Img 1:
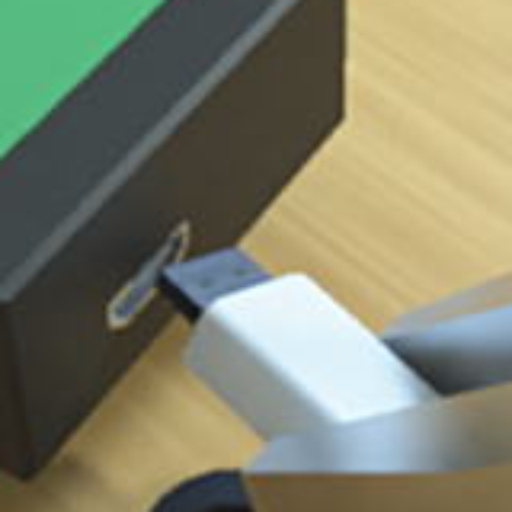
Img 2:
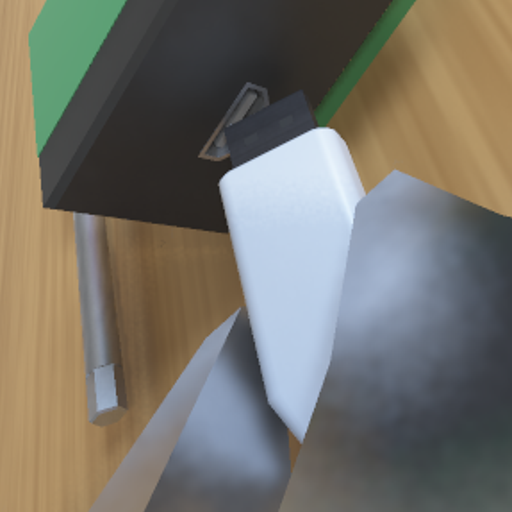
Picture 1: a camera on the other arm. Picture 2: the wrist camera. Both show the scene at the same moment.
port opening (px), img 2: (237,124)
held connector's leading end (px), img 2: (268,114)
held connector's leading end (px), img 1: (192,270)
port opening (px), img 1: (149,279)
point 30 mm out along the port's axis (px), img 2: (305,274)

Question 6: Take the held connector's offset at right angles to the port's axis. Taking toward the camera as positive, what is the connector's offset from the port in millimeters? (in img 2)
1.7 mm

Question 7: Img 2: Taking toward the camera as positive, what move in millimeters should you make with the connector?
-1.7 mm

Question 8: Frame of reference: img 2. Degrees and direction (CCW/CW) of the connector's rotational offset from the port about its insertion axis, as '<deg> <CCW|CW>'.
27 CW

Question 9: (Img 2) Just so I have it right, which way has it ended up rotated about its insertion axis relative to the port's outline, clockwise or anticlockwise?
Clockwise
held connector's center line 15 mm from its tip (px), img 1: (276,347)
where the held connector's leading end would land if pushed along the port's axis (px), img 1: (174,261)
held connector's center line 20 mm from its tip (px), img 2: (303,229)
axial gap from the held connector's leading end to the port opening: 2.7 mm

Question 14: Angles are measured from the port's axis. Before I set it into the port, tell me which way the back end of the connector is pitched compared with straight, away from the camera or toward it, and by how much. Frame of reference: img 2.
Away from the camera by 12°

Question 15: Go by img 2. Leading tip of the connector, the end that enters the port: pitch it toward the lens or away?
Away
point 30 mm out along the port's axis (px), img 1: (363,387)
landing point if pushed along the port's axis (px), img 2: (262,103)
